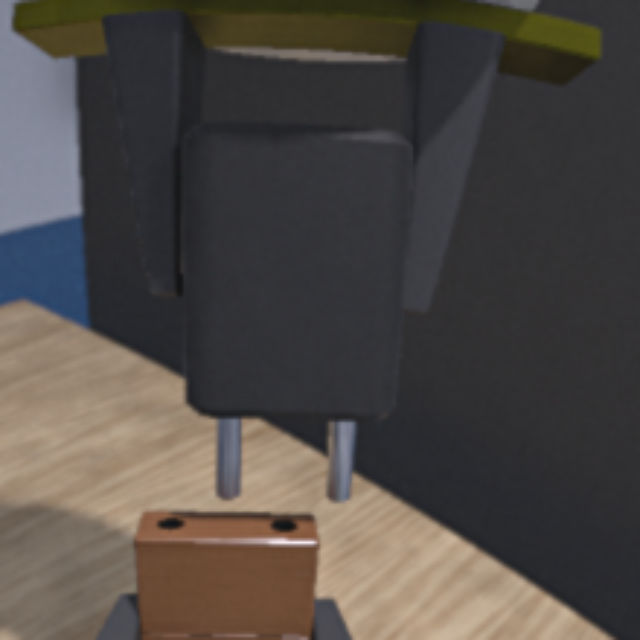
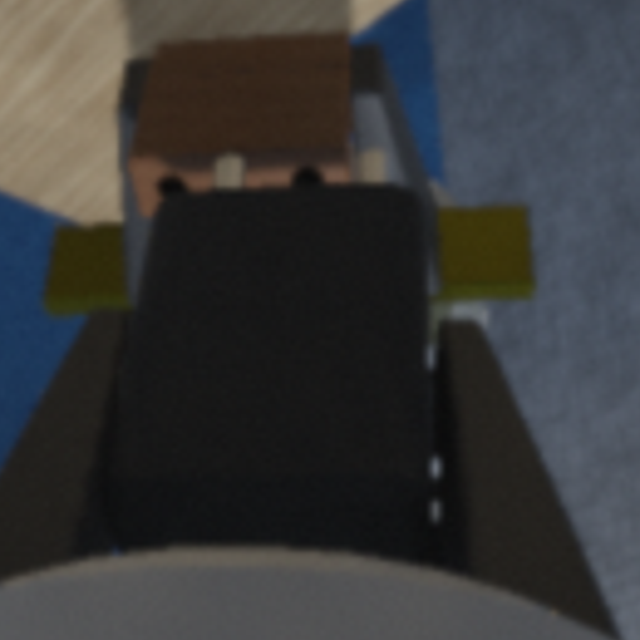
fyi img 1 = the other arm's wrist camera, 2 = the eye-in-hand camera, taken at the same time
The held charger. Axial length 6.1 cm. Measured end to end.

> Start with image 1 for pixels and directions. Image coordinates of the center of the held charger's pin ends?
(283, 497)
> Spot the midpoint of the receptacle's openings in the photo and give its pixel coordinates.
(227, 524)
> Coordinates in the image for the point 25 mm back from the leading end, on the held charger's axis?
(288, 356)
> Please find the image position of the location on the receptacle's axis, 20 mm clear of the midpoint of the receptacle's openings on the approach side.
(228, 410)
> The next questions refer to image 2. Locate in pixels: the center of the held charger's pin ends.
(302, 162)
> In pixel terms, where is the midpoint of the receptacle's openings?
(239, 183)
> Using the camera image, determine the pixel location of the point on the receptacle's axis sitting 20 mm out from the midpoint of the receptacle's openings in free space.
(226, 287)
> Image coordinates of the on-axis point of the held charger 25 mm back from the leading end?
(292, 299)
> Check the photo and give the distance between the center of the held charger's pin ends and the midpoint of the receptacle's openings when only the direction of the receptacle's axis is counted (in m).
0.003
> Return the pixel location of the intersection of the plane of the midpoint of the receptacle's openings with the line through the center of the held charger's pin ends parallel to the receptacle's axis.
(303, 149)
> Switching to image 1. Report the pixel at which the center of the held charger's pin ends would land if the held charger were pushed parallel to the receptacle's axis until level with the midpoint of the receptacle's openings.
(282, 512)
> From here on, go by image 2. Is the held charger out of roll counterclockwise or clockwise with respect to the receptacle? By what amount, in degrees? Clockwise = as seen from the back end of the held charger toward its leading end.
0 deg
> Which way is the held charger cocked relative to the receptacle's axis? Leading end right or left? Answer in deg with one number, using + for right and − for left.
0
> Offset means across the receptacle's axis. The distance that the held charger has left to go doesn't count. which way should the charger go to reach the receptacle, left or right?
left
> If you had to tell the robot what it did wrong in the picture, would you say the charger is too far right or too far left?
I'd say it's too far right.
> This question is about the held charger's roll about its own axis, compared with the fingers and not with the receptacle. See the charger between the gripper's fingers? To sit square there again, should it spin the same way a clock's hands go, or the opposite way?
It should spin the same way as a clock's hands, by 7°.
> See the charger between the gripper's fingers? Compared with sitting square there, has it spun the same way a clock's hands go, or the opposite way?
It has spun the opposite way to a clock's hands, by 7°.
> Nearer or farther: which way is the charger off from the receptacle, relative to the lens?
Nearer
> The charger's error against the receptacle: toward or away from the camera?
Toward
